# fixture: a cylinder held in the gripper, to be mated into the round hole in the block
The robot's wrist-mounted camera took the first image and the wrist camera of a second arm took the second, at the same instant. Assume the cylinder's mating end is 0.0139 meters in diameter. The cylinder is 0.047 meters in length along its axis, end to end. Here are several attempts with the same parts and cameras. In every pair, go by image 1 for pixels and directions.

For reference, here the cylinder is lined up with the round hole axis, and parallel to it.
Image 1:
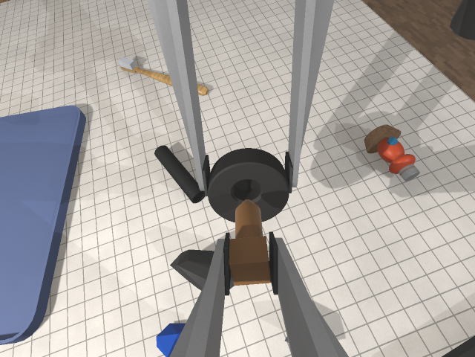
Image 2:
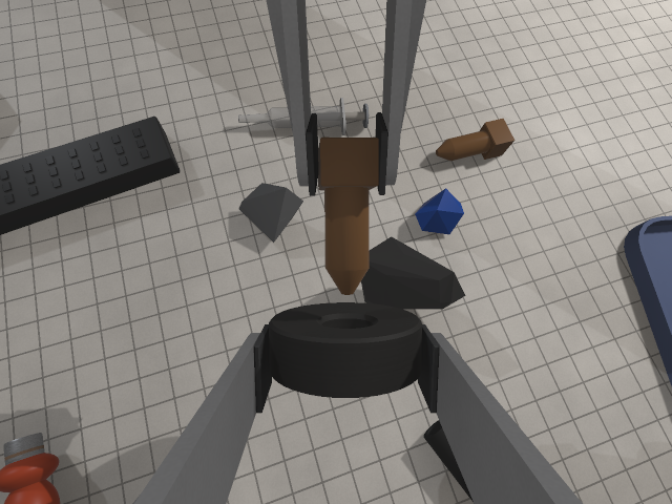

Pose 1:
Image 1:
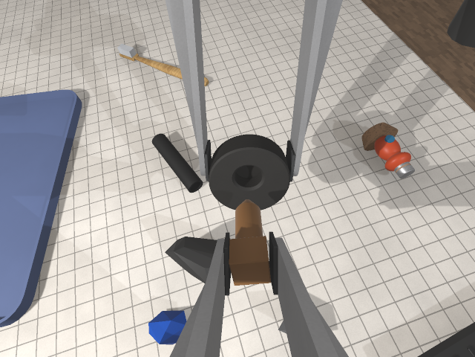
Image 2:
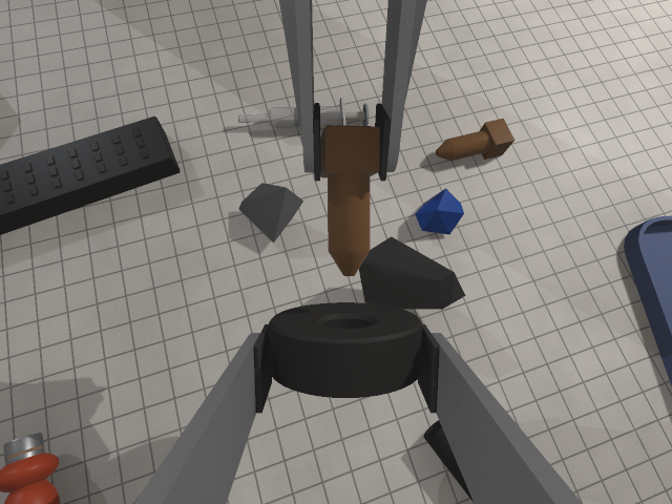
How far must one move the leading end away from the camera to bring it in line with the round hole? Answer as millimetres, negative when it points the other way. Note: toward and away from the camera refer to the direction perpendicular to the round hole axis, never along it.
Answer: -6.6
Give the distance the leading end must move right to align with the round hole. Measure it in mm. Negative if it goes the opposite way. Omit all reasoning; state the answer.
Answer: 1.2

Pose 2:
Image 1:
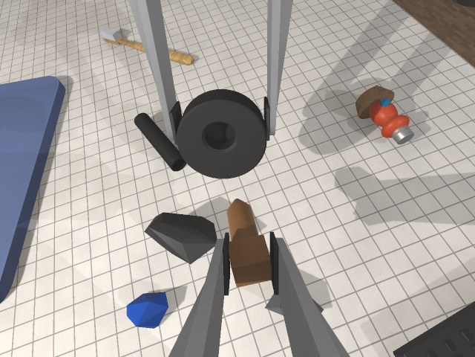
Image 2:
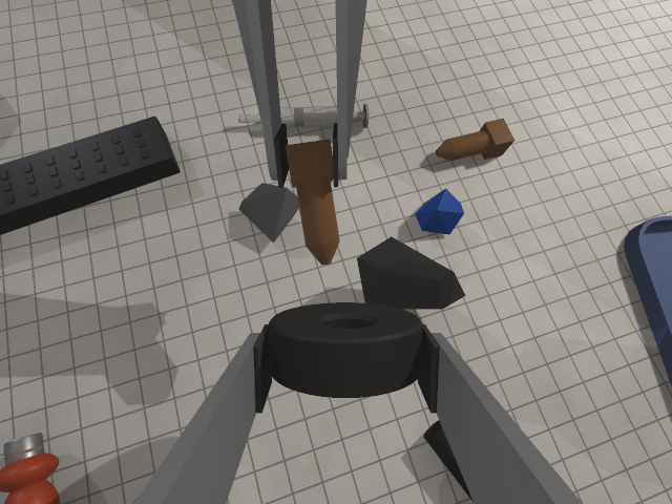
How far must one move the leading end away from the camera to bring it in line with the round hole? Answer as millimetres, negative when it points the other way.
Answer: -32.1
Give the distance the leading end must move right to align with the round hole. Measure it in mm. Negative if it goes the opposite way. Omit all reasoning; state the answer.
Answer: -10.9

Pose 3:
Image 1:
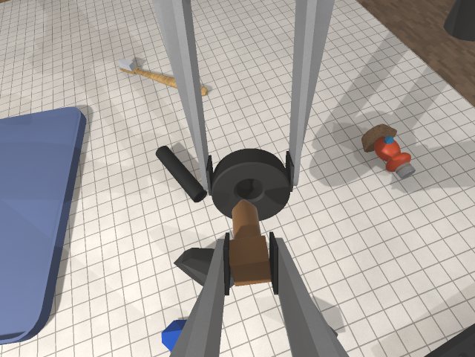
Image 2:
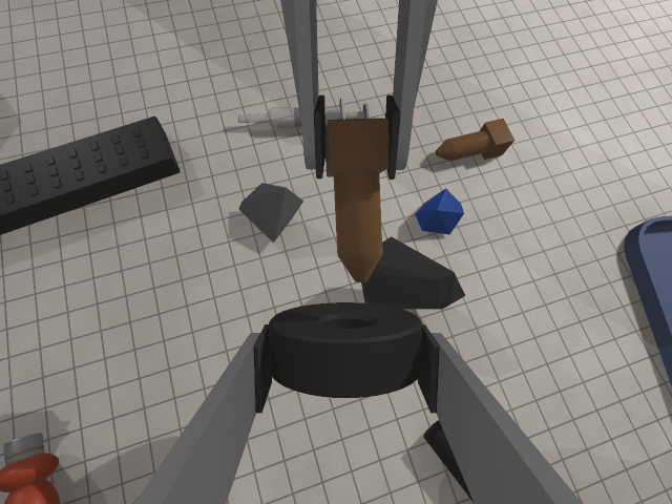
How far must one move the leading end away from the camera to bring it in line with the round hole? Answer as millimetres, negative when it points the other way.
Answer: 3.3
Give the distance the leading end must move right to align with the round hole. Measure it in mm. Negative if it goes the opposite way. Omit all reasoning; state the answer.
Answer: 4.1
